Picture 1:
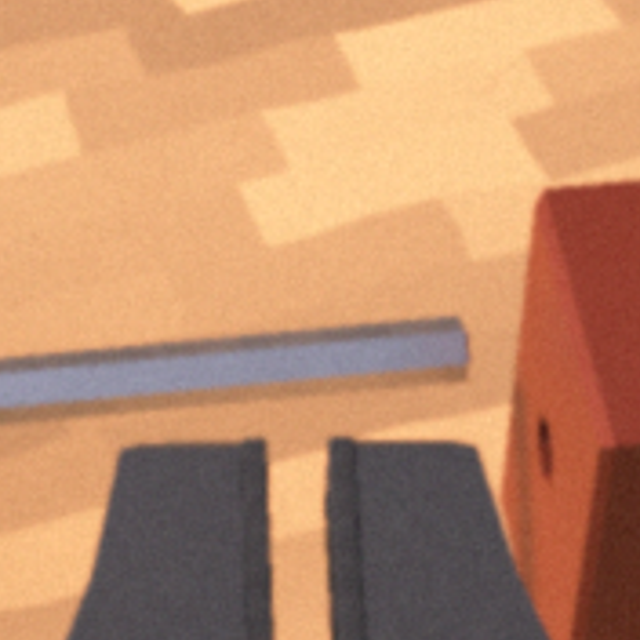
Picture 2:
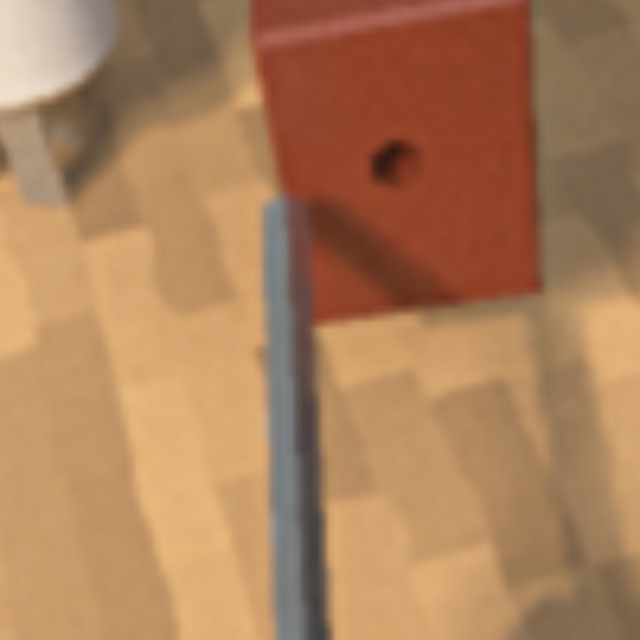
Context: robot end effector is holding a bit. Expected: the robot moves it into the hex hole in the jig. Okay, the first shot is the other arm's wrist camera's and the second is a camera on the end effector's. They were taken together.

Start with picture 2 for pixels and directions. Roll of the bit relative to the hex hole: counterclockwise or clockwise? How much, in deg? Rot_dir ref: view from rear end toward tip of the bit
Clockwise, 10 degrees

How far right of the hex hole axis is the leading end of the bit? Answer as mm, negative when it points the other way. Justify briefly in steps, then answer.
Tip at (284, 213), hex hole at (396, 164)
Gap along the axis ≈ 4.0 mm
Pushed straight in, it lands at (283, 186)
Its miss has a component of 115.1 px left
Scale that way ≈ 10.35 px/mm
Offset = 115.1 / 10.35 = 11.1 mm
Answer: -11.1

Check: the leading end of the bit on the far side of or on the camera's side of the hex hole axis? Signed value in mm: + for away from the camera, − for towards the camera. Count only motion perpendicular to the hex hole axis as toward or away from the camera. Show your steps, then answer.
Picture 2: tip at (284, 213), hex hole at (396, 164)
Picture 1: tip at (465, 348), hex hole at (545, 449)
Let g be the gap along the axis, d the offset away from picture 2's camera, and s the offset to the right in picture 2
s ≈ -11.1 mm
In picture 2 it looks 2.8 mm out along the axis: 0.61 g + 0.79 d + 0.04 s = 2.8
In picture 1 it looks 5.4 mm out along the axis: 0.98 g + 0.15 d - 0.11 s = 5.4
Solving: g = 4.1 mm, d = 0.9 mm
Answer: 0.9

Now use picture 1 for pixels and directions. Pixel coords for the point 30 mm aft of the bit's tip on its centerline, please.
(79, 384)

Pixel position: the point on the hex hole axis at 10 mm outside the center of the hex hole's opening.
(412, 462)

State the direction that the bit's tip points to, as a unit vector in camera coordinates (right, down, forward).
[0.99, -0.09, 0.04]

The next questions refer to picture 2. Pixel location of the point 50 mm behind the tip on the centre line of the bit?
(301, 622)

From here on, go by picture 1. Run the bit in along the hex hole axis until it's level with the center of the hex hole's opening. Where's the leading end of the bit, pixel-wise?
(517, 343)
